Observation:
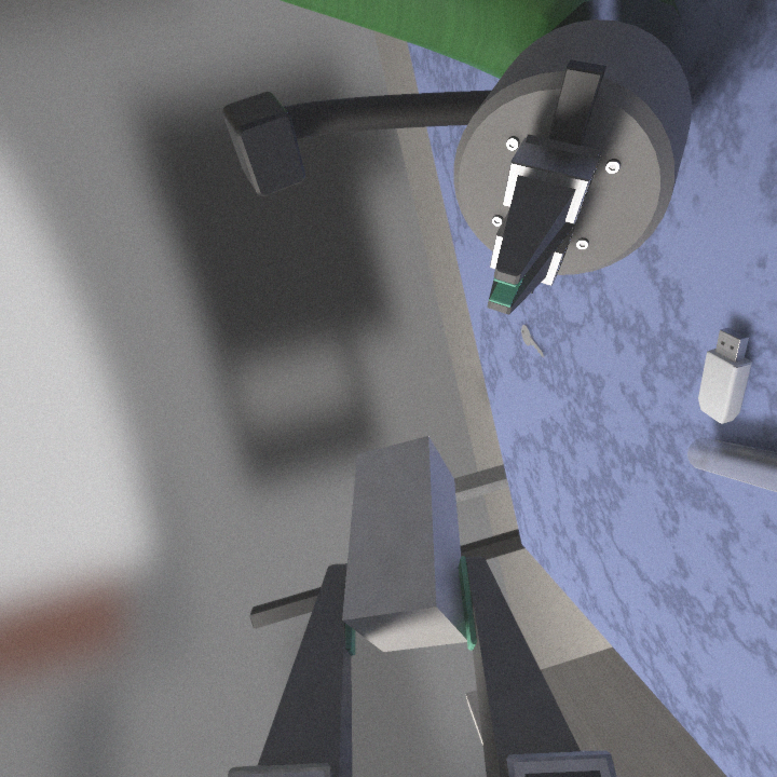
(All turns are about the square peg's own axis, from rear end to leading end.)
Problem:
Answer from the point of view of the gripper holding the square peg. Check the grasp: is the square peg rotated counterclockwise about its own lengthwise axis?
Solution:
Yes

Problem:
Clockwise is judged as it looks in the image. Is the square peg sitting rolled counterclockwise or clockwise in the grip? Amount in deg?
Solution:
Counterclockwise, 21 degrees

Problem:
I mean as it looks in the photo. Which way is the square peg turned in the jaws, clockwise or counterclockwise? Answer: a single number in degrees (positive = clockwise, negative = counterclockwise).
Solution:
-21

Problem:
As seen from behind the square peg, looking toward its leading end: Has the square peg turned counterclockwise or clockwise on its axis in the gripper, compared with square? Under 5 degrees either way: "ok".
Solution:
Counterclockwise
